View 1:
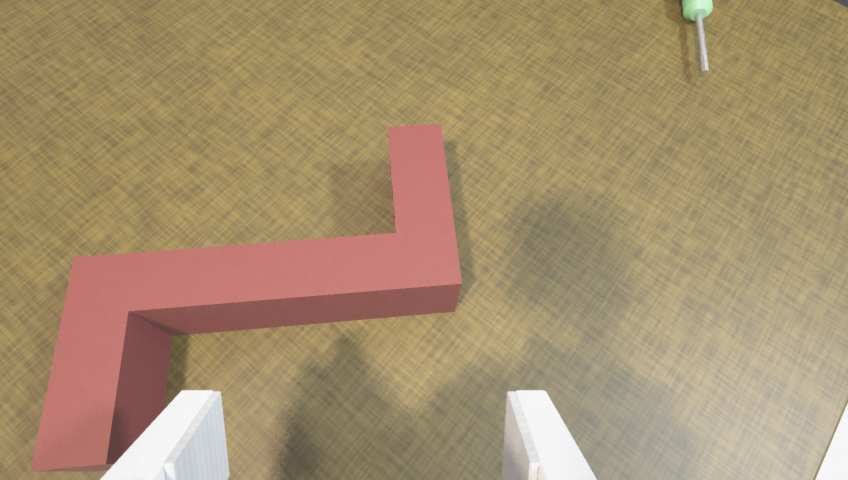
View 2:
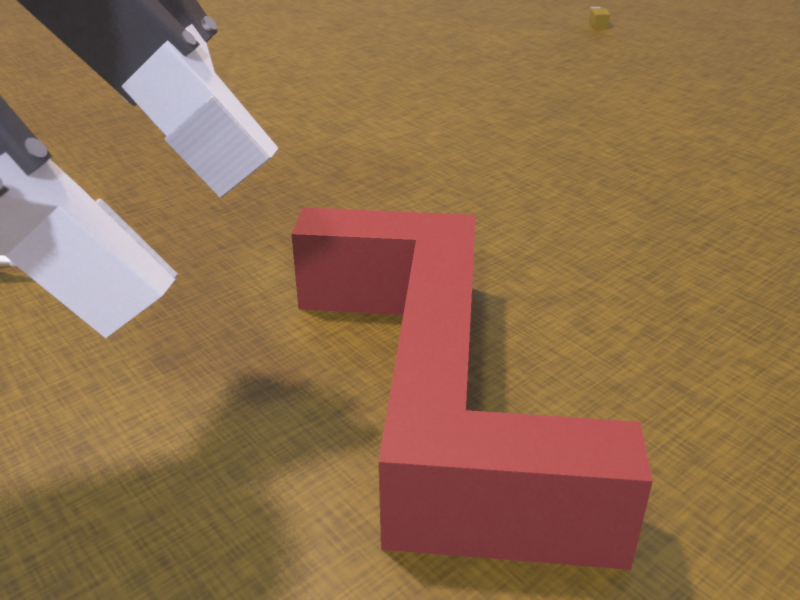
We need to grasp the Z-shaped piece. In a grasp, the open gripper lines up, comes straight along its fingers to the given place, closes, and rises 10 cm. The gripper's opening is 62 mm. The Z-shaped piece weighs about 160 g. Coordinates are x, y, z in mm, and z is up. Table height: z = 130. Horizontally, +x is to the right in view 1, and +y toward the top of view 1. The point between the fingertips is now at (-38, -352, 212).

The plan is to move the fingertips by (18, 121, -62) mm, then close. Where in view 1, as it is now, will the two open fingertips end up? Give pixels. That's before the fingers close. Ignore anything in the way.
(360, 144) and (503, 145)

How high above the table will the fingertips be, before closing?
20 mm

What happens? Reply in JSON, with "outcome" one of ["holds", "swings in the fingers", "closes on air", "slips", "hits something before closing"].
{"outcome": "holds"}
